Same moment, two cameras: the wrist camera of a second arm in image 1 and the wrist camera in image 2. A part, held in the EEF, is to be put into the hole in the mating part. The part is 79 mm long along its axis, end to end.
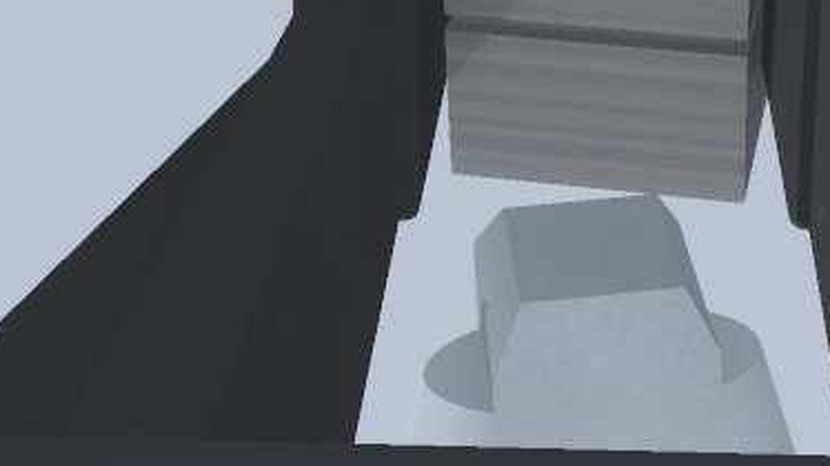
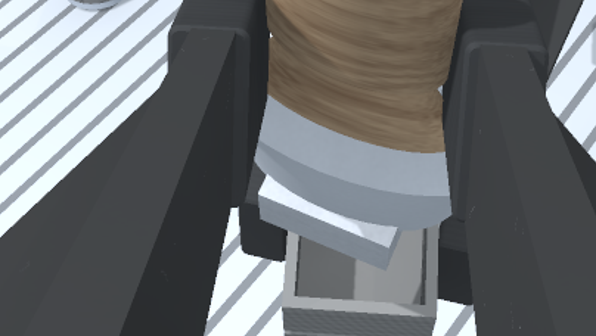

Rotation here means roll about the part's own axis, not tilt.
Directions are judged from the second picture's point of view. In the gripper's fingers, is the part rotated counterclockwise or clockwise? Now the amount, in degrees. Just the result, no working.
Clockwise, 19°

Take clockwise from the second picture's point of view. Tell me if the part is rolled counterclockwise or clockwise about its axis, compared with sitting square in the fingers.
Clockwise

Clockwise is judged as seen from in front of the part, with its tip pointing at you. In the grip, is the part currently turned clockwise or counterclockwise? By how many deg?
Counterclockwise, 19°
